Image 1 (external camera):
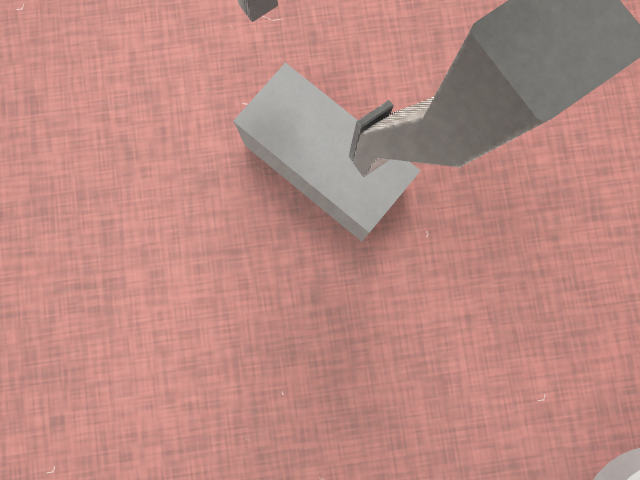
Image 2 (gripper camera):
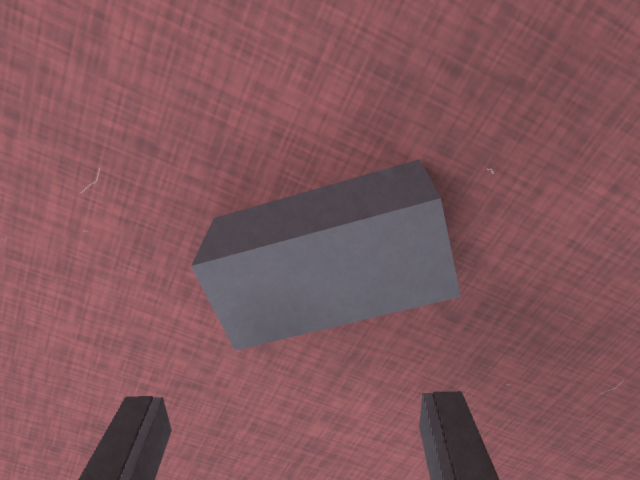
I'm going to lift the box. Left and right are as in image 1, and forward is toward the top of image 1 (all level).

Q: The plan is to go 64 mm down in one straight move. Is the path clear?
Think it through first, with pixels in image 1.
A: Path of the gripper's tip: (312, 79) to (314, 139)
Height above the table: 91 mm to 26 mm
After 55 mm, a finger hits the box at (343, 194).
Answer: No.
